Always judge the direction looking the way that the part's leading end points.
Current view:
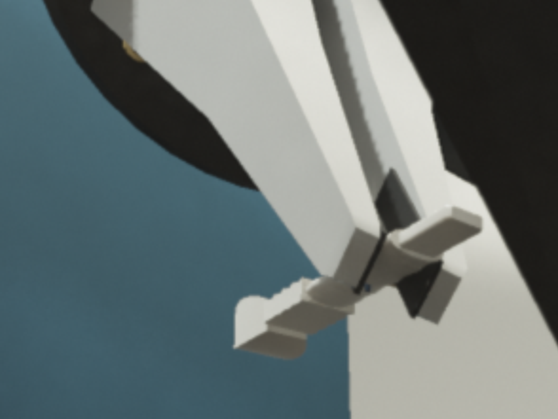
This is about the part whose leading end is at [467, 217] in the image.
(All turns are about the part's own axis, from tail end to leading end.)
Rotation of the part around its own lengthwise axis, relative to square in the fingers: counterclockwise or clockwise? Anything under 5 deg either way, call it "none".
Clockwise
